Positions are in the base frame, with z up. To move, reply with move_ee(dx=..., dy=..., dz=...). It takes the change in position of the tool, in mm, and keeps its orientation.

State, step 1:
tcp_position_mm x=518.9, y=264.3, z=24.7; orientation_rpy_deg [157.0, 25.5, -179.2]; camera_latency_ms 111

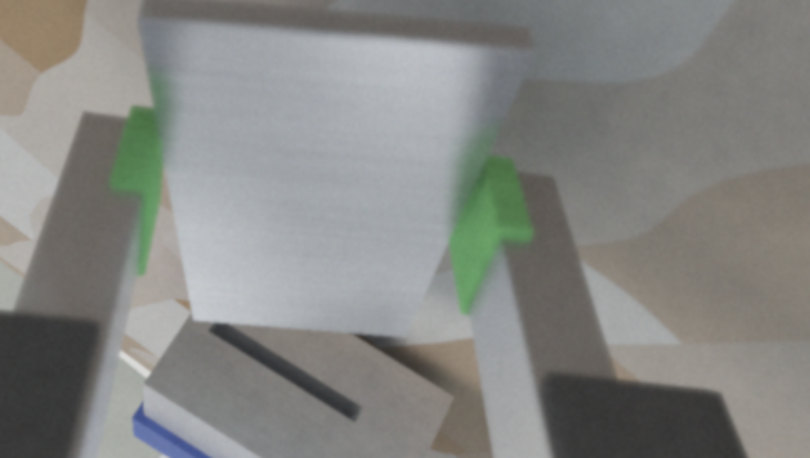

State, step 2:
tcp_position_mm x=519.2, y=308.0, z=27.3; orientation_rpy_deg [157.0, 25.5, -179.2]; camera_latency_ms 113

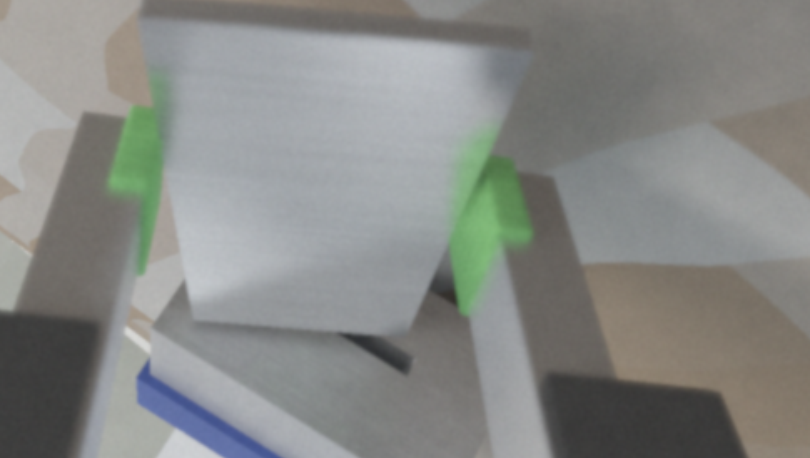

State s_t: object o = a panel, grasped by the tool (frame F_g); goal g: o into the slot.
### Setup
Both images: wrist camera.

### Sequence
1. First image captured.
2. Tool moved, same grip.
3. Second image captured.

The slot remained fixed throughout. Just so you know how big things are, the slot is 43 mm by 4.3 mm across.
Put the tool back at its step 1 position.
move_ee(dx=-0.3, dy=-43.7, dz=-2.6)
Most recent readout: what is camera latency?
113 ms
